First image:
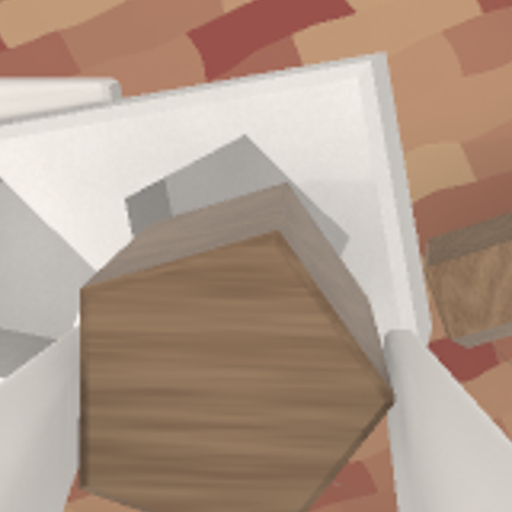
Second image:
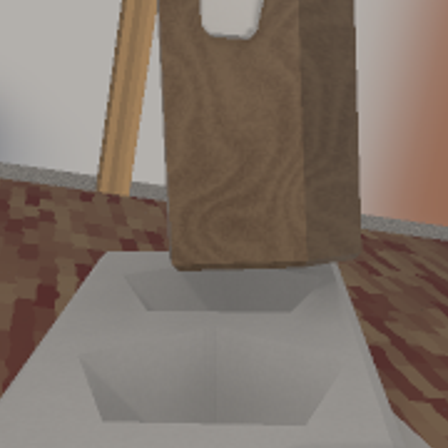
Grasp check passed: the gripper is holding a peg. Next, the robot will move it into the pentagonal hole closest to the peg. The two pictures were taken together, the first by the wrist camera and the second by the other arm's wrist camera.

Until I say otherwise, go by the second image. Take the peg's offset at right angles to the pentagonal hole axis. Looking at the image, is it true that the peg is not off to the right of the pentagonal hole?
No
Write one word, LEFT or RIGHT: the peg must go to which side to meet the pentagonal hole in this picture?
LEFT
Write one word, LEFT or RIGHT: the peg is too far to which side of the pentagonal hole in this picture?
RIGHT
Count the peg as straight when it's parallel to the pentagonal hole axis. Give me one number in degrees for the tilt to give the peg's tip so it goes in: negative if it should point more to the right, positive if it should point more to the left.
+3.1°
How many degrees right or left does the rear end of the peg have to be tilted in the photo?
3.1° right.
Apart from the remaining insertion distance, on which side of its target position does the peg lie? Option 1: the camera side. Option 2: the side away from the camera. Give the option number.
2
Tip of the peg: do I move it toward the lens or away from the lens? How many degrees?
Away from the lens, 10.9°
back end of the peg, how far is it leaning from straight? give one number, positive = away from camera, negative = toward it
+10.9°
